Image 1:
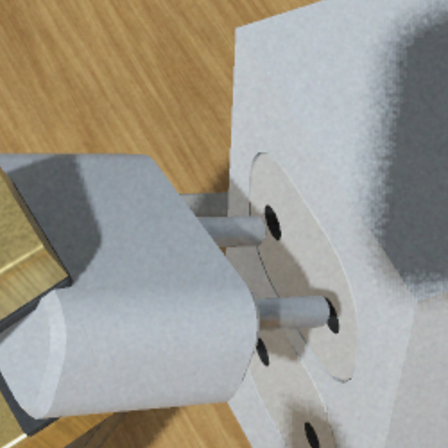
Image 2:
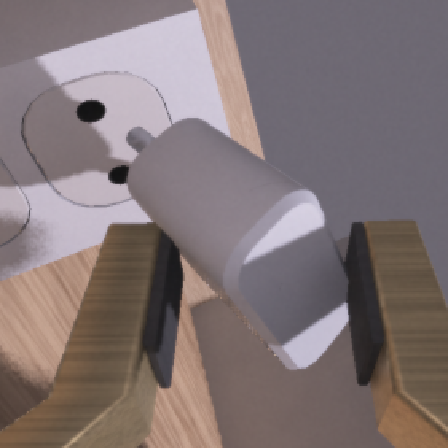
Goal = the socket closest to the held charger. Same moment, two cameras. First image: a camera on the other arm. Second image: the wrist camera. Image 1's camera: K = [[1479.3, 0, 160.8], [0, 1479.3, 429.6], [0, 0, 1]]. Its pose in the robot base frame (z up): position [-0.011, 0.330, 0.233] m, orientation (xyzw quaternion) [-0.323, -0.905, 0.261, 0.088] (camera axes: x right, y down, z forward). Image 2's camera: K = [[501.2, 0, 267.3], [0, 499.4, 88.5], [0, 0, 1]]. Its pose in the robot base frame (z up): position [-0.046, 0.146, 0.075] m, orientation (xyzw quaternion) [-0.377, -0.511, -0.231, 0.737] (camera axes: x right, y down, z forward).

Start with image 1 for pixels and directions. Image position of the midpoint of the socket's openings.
(300, 268)

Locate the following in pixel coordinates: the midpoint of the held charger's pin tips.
(290, 269)

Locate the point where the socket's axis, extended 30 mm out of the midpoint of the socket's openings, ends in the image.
(113, 335)

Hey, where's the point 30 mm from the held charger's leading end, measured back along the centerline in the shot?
(100, 277)

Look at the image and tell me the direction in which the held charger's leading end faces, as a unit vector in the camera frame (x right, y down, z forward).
[0.87, -0.08, 0.48]

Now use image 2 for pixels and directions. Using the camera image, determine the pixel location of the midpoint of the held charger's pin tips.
(155, 163)

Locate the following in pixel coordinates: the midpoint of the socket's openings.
(107, 145)

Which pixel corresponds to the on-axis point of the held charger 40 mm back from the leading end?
(281, 272)

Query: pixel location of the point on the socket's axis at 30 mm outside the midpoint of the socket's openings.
(124, 256)

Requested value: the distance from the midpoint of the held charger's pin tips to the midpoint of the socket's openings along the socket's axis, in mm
5 mm

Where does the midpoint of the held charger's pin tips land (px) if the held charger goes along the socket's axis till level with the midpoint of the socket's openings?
(151, 149)

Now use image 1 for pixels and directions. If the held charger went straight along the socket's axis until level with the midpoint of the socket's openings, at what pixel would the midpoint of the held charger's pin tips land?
(321, 258)

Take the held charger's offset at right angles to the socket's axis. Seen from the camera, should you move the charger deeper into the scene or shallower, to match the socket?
Deeper

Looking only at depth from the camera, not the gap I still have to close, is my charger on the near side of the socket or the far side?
It's on the near side.

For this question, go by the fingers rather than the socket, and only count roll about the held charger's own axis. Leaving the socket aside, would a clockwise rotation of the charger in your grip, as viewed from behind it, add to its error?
No

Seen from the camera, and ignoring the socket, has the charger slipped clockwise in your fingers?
No

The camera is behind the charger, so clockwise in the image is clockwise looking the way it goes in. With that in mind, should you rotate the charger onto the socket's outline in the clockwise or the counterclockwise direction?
Rotate it in the clockwise direction.

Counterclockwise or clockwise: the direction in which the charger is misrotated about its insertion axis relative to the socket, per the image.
counterclockwise

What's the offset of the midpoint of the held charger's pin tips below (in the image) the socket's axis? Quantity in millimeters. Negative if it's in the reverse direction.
0

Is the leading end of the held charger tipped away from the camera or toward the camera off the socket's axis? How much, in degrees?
away, 16.7 deg

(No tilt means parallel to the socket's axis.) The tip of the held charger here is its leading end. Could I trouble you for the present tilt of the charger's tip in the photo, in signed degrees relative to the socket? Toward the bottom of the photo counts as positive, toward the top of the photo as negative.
+14.5°

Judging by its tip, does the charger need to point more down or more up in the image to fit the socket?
up

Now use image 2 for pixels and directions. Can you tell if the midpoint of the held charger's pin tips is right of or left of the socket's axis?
right
